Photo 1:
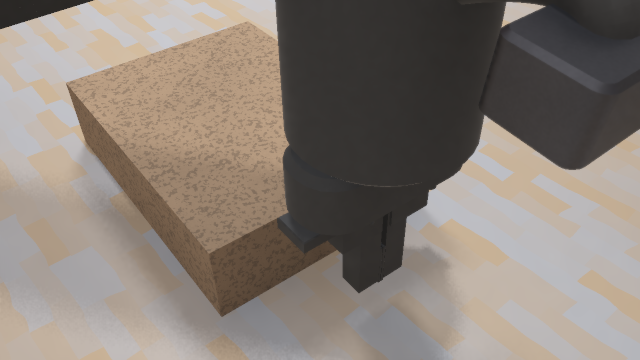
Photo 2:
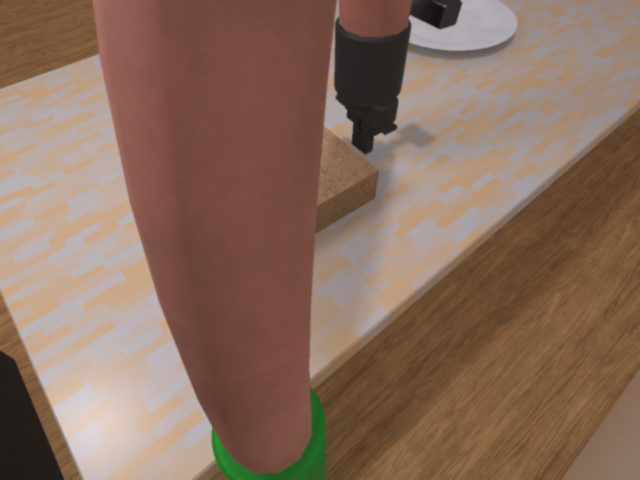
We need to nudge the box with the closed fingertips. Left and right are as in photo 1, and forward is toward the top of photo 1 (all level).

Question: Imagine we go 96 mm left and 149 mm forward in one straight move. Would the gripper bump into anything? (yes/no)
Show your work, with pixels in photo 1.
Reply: Path of the gripper's tip: (372, 273) to (213, 103)
Height above the table: 16 mm to 16 mm
After 28 mm, a finger hits the box at (300, 204).
Answer: yes
